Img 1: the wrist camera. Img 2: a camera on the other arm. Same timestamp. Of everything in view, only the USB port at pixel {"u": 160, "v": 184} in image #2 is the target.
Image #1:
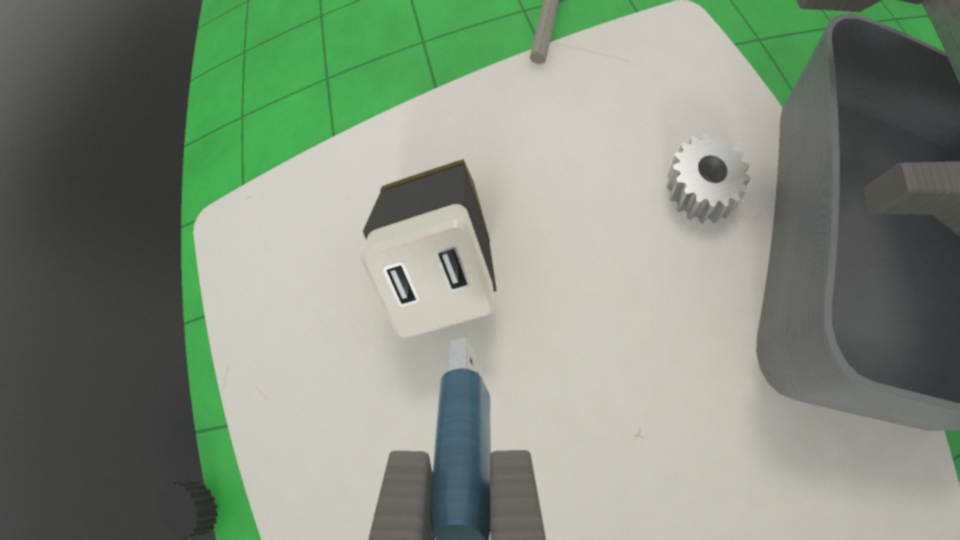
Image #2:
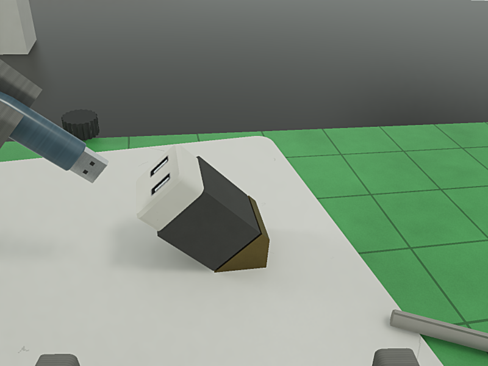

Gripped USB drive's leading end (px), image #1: (466, 354)
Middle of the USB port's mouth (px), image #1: (453, 269)
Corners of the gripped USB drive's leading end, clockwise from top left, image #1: (450, 340), (467, 336), (482, 368), (466, 372)
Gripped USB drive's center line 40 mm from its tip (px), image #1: (462, 487)
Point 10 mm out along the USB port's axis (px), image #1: (452, 286)
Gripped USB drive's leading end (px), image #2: (100, 172)
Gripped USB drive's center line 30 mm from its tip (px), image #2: (38, 134)
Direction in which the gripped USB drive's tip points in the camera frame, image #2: [0.73, 0.52, 0.44]
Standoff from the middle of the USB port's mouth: 24.5 mm
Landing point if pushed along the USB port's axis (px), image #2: (142, 200)
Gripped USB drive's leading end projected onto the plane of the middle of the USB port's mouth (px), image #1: (465, 305)
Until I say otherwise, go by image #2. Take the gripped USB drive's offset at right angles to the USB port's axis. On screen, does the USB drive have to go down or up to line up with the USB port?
Up
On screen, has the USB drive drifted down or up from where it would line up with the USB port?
Down
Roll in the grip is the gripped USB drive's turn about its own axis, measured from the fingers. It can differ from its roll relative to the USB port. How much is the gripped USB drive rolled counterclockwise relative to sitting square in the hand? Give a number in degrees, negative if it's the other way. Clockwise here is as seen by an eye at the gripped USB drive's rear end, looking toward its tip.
17
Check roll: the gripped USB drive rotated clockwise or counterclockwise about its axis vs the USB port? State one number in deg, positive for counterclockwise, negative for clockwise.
1
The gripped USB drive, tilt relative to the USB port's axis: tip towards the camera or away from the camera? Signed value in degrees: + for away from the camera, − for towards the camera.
-6
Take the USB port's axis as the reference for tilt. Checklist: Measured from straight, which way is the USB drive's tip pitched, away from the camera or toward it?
The tip is pitched 6° toward the camera.
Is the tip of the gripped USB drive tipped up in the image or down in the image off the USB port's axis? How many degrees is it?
Up, 3°
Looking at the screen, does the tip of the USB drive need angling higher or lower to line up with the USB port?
Lower
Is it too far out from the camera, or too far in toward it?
Too far out from the camera, 6.3 mm.
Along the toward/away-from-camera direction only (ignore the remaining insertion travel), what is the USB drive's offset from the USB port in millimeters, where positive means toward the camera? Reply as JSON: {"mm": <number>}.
{"mm": -6.3}
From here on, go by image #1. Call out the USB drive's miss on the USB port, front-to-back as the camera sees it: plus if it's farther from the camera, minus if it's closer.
+12.3 mm
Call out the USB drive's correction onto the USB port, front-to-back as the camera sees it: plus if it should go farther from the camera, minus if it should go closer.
-12.3 mm
